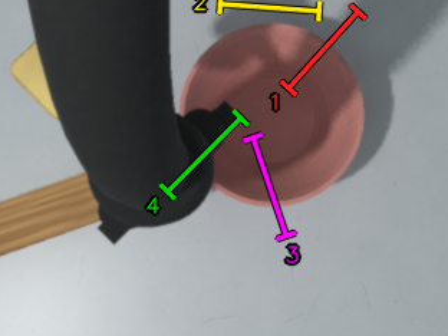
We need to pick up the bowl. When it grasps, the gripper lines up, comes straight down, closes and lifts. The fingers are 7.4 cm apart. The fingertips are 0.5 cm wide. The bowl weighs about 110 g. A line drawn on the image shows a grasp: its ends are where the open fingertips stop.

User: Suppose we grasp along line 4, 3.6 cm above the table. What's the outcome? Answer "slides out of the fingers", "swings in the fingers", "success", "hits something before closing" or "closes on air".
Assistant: swings in the fingers
